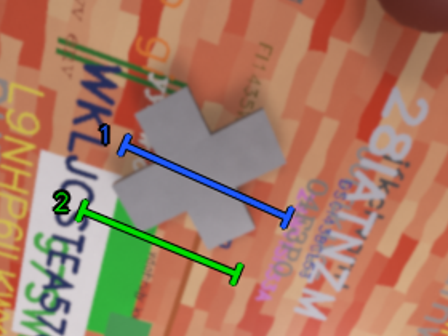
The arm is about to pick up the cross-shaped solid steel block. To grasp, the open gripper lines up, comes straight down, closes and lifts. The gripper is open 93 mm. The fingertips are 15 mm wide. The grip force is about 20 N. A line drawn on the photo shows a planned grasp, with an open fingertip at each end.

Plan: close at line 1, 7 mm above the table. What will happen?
It's held firmly, and lifts cleanly.
